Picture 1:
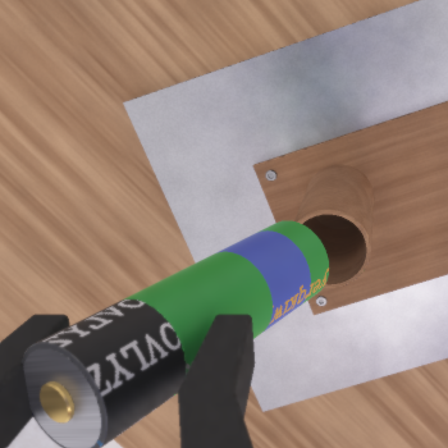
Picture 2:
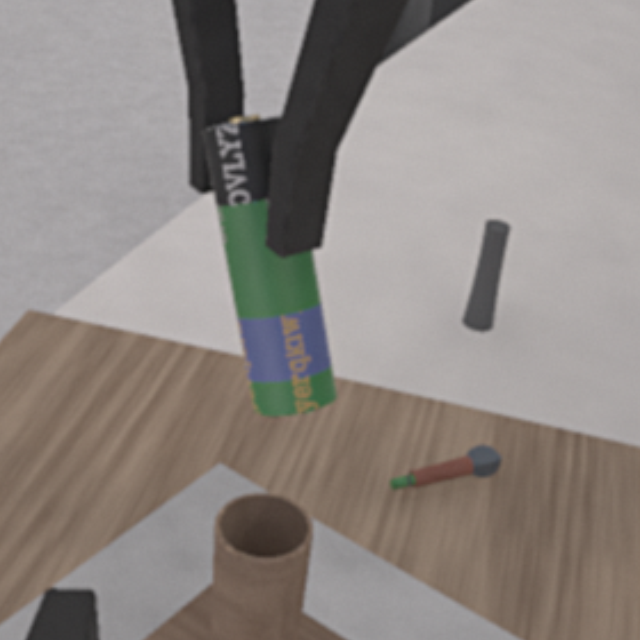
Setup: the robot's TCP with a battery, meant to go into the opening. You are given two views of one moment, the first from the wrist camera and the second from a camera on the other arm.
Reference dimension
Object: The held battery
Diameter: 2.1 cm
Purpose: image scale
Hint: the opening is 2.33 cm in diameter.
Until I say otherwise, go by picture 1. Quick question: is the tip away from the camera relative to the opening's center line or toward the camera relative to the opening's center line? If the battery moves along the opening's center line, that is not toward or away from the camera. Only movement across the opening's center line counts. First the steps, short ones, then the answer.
Picture 1: tip at [295, 259], opening at [328, 250]
Picture 2: tip at [295, 404], opening at [264, 525]
Let g be the gap along the axis, d the offset away from picture 1's camera, and s the offset to the right in picture 1
s ≈ -8.4 mm
In picture 1 it looks 4.1 mm out along the axis: 0.39 g + 0.92 d + 0.05 s = 4.1
In picture 2 it looks 30.5 mm out along the axis: 0.71 g - 0.25 d - 0.66 s = 30.5
Solving: g = 32.1 mm, d = -8.7 mm
Answer: Toward
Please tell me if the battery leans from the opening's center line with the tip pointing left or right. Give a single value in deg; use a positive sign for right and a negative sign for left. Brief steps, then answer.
Tip at [295, 259]
50 mm back along its center line: [149, 346]
If it were straight, that would be at [260, 365]
The difference has a component of 115.8 px left
At about 5.33 px/mm, that's 115.8 / 5.33 = 21.7 mm
Its rear end leans asin(21.7 / 50) = 26° that way, so its tip points right
Answer: 26
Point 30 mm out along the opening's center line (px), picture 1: [319, 293]
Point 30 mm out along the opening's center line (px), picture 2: [271, 437]
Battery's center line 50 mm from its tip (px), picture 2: [260, 204]
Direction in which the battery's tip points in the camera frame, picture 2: [0.17, 0.95, 0.26]
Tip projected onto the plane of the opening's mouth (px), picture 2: [286, 498]
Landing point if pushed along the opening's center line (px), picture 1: [308, 217]
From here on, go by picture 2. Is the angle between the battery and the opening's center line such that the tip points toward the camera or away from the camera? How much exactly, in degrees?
Toward, 22°
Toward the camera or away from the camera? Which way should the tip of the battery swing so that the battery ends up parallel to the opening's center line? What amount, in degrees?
Away, 22°
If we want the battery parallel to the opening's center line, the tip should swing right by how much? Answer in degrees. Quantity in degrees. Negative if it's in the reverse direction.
-15
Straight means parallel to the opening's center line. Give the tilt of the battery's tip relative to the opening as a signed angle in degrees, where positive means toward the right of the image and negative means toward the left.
+15°
